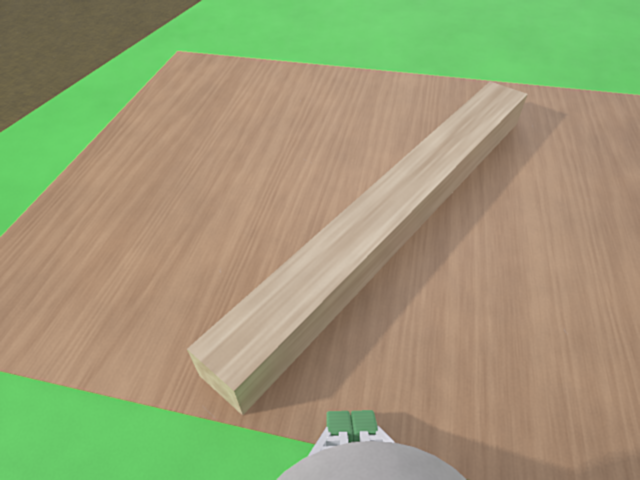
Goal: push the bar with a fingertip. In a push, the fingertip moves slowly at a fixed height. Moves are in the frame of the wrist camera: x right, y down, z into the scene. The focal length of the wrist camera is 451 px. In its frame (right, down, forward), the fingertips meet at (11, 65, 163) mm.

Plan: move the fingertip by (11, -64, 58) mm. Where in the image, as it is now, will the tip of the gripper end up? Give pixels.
(364, 241)

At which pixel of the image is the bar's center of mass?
(399, 204)

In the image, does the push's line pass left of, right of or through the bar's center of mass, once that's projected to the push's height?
Left of it

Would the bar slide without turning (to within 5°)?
No

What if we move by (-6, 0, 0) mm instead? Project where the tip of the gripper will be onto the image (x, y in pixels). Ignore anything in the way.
(333, 419)

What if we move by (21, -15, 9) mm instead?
(402, 371)
